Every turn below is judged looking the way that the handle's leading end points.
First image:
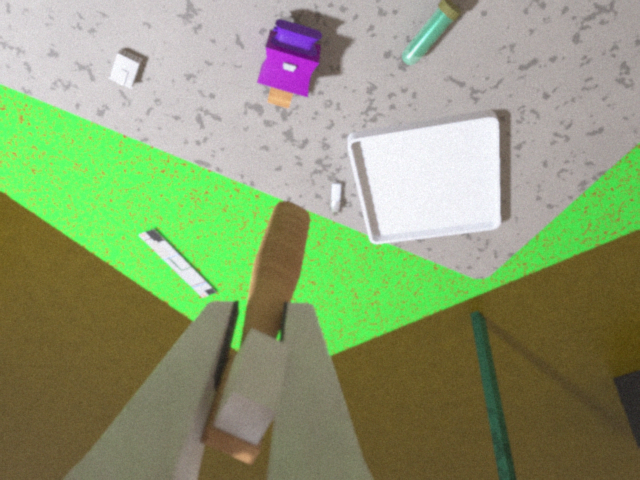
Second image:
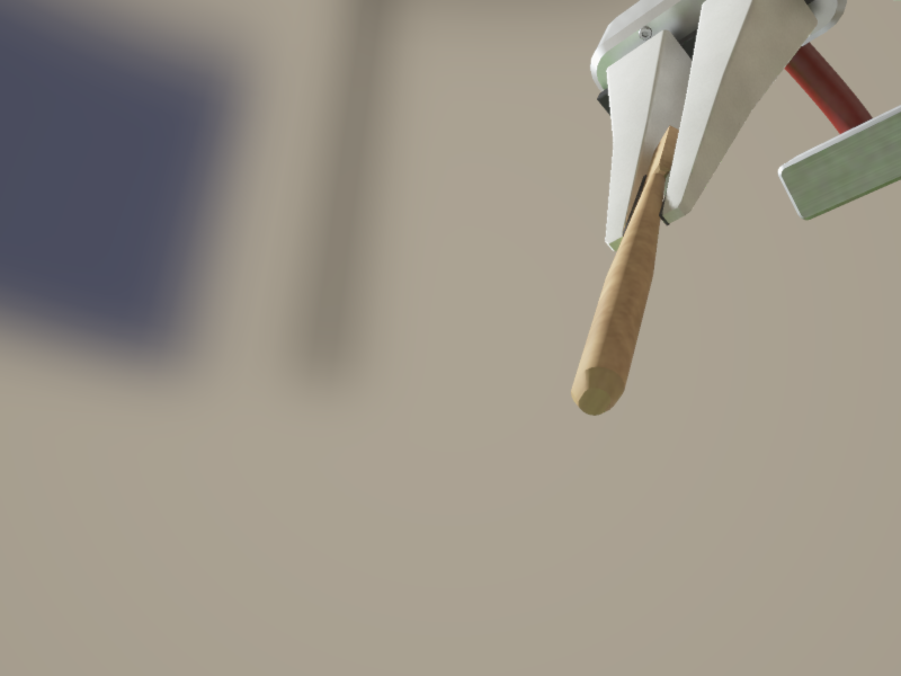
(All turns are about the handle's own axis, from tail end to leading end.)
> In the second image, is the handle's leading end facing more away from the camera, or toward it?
Toward
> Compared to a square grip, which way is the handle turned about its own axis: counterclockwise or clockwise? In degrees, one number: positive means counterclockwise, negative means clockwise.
-26
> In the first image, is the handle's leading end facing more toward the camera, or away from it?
Away
